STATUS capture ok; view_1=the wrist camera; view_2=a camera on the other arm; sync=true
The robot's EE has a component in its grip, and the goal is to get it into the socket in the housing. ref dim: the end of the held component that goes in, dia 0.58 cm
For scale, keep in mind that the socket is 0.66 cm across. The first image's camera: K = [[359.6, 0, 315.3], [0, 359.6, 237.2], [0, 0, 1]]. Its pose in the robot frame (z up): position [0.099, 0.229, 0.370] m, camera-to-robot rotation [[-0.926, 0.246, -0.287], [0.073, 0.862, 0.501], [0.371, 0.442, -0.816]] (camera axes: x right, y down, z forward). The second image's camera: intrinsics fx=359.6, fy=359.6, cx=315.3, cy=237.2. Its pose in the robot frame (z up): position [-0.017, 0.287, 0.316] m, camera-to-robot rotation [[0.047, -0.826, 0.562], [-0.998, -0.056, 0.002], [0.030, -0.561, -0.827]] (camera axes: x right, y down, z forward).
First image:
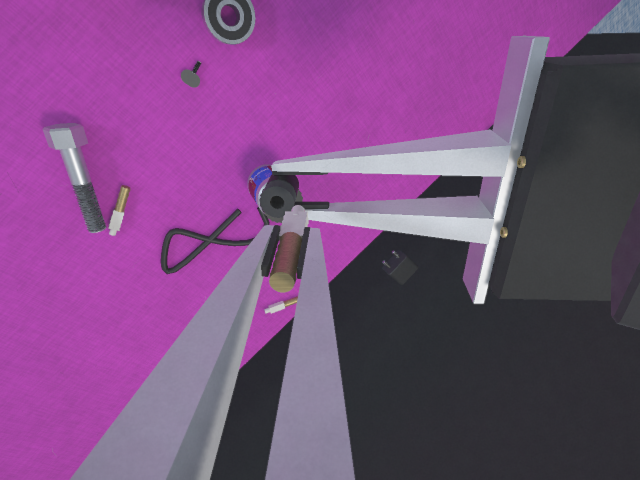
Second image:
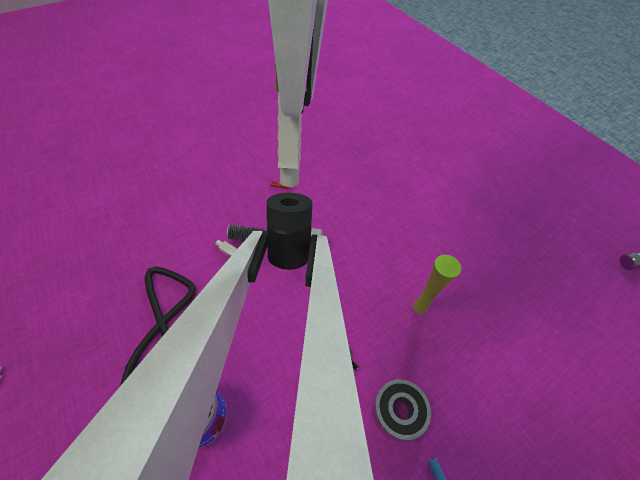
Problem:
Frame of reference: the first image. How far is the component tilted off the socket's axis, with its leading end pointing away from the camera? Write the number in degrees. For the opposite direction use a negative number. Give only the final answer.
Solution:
0

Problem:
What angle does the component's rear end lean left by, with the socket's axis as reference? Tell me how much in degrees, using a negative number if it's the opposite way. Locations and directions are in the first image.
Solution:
0

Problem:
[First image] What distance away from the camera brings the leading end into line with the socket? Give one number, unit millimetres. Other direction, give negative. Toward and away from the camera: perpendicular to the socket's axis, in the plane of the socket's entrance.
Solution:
5.0

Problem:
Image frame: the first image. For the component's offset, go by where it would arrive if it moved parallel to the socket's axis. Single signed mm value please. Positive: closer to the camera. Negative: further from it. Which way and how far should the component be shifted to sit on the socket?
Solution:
-5.0

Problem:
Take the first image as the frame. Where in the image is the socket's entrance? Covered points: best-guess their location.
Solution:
[277, 202]

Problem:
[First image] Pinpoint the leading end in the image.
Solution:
[298, 210]

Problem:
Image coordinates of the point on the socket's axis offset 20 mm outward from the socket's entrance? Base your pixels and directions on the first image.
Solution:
[269, 222]

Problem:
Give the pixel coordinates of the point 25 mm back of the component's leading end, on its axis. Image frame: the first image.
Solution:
[291, 239]

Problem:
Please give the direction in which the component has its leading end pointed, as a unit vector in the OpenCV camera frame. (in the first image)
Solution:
[0.06, -0.50, 0.86]

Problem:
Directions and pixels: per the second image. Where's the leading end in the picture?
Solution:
[289, 183]

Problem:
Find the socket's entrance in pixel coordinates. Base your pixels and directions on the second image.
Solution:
[289, 201]

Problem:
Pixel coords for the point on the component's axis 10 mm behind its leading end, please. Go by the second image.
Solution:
[289, 150]

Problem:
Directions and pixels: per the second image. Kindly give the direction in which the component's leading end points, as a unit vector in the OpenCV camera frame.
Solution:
[-0.05, 0.86, 0.51]

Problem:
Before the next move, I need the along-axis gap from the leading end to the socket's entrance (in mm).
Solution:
11.5

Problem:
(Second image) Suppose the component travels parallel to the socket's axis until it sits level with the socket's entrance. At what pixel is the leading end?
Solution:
[289, 216]

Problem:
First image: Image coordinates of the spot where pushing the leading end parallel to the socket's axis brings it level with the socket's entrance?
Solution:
[300, 199]
